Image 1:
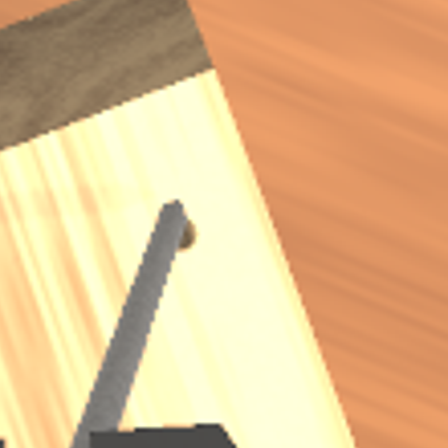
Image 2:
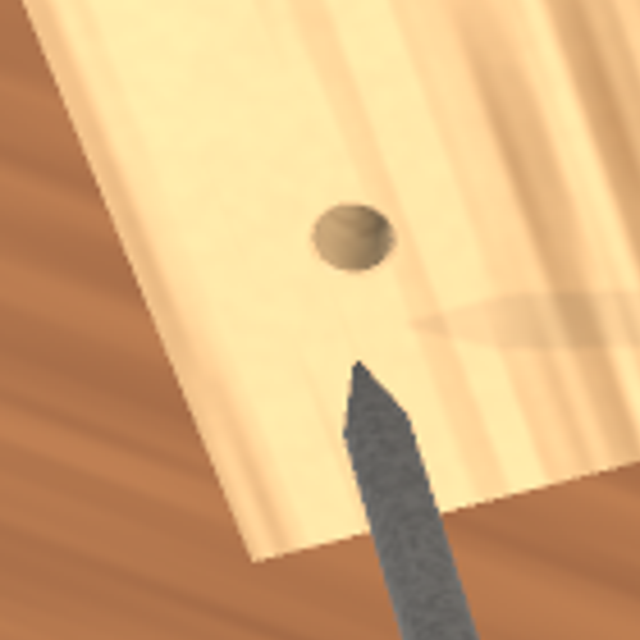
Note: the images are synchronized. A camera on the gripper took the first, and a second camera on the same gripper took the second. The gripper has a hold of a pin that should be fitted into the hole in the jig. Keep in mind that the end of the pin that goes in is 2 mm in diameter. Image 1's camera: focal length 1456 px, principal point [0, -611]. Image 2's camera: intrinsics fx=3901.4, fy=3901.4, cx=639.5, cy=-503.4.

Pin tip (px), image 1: [178, 201]
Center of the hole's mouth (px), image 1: [181, 234]
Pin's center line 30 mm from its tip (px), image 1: [106, 403]
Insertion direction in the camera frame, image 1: [0.01, 0.11, 0.99]
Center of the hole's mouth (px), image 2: [352, 241]
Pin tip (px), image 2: [357, 365]
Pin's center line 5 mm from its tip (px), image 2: [389, 472]
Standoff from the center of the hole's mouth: 1.9 mm
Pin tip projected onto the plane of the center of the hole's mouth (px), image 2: [361, 330]
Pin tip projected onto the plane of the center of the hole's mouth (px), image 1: [175, 190]

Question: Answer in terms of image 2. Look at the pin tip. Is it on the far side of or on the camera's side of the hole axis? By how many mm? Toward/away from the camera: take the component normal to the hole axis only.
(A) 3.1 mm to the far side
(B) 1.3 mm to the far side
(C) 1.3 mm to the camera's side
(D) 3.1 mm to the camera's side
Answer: A

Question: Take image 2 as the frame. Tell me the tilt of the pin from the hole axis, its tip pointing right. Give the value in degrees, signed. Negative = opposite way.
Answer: -14

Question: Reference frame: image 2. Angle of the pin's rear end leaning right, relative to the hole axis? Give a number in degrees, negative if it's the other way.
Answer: 14

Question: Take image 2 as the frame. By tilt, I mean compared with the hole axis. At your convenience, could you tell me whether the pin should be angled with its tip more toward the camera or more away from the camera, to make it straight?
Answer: Away

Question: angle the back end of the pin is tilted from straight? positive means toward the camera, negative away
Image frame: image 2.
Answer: -3°

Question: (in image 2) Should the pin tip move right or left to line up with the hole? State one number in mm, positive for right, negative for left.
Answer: -0.5

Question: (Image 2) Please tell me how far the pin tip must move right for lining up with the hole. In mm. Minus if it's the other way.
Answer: -0.5

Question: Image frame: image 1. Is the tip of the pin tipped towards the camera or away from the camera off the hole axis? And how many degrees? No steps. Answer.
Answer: Away, 7°
